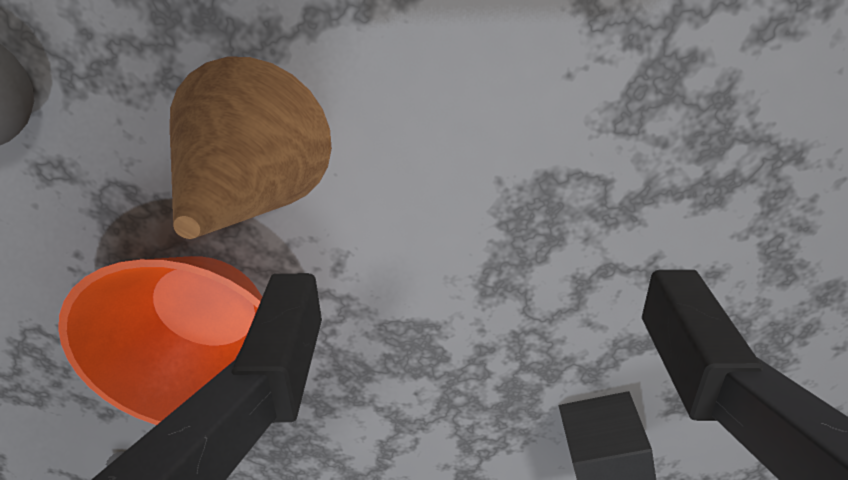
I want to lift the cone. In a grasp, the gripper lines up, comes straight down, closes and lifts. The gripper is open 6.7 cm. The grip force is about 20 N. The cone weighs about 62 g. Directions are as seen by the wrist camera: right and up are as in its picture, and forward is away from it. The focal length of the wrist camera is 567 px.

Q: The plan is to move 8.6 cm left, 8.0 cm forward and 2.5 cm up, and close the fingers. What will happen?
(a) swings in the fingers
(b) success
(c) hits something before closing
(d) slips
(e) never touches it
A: b

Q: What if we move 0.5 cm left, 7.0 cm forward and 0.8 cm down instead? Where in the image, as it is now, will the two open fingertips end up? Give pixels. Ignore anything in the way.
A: (343, 301) and (547, 299)

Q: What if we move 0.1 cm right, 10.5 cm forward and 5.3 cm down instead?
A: (371, 406) and (543, 405)

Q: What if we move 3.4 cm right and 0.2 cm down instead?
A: (482, 306) and (810, 303)
